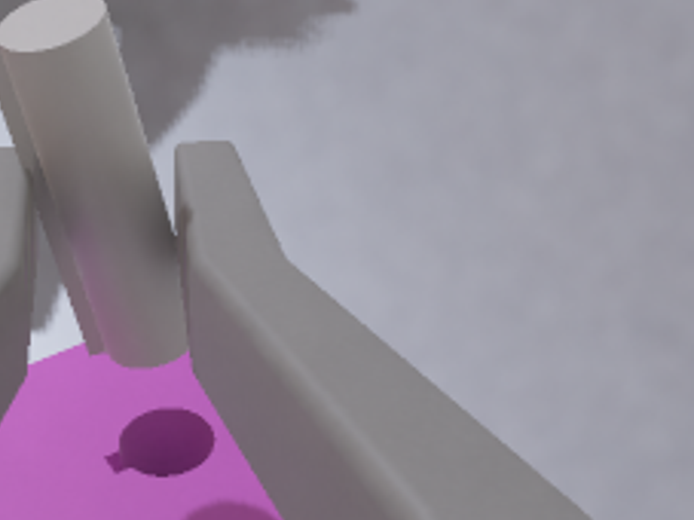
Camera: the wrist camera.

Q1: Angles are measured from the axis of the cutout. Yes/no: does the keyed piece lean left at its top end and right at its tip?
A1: yes
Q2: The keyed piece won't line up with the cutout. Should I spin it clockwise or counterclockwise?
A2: Spin it 25° counterclockwise.
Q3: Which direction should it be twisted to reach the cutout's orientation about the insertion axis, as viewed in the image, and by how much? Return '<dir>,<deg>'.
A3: counterclockwise,25
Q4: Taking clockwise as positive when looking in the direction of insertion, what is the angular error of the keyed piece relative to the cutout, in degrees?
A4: 25°
